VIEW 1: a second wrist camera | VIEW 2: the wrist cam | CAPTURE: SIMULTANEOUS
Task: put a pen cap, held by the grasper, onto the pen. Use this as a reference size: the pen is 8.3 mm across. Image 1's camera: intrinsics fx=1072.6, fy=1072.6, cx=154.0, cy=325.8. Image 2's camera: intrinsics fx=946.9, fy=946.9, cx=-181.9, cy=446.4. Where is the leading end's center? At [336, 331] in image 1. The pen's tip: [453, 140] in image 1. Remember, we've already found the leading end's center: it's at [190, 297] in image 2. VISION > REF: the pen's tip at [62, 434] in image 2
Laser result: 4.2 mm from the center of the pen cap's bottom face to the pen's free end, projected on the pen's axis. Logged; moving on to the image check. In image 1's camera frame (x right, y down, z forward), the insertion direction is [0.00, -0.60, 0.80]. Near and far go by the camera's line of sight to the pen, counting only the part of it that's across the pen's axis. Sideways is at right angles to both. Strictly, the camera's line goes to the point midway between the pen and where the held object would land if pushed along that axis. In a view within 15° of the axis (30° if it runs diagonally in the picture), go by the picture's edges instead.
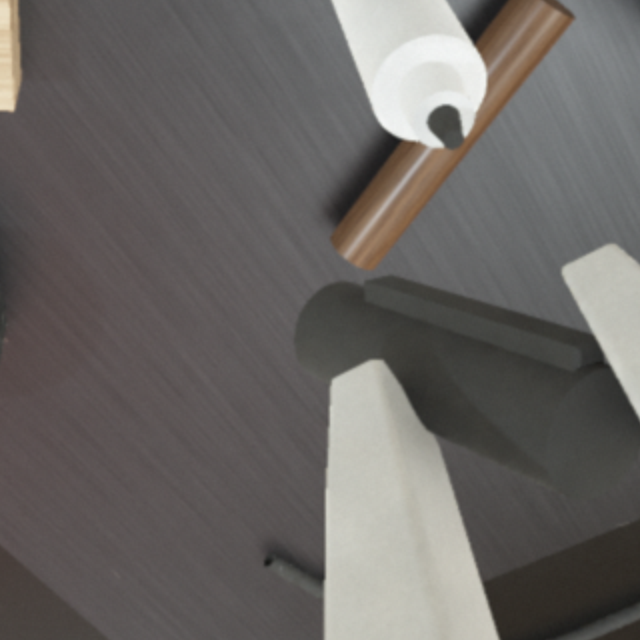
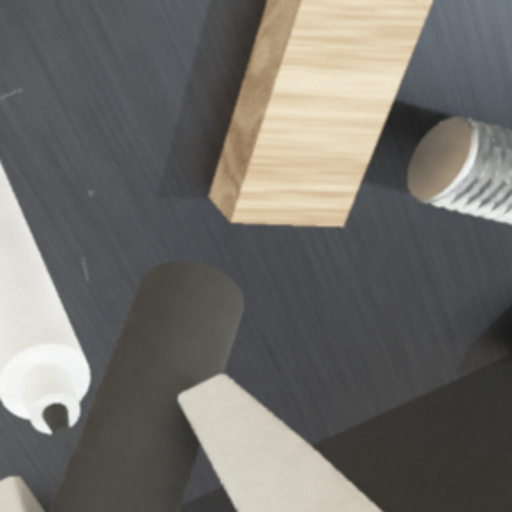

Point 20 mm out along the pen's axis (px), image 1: [497, 229]
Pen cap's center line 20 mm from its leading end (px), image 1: [439, 372]
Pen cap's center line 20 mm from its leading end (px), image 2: [148, 414]
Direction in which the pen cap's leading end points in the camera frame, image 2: [0.43, -0.78, 0.46]
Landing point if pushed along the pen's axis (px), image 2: [180, 282]
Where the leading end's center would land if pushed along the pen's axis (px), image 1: [331, 311]

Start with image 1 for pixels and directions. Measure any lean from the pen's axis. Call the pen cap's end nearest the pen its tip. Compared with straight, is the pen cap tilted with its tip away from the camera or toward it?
It's tilted with its tip away from the camera.

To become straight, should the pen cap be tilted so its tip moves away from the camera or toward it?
It should be tilted so its tip moves toward the camera.

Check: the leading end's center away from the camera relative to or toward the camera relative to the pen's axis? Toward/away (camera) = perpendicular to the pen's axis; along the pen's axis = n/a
Away

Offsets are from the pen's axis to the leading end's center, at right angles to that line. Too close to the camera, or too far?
Too far.

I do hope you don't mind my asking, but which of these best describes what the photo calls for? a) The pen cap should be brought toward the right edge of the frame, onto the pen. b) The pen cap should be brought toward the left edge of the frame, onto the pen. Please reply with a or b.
a

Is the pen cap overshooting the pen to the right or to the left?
left

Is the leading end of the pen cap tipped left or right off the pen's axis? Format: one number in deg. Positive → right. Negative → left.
-32

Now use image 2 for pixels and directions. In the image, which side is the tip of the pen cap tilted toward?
Right

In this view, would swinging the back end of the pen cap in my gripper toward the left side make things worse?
Yes
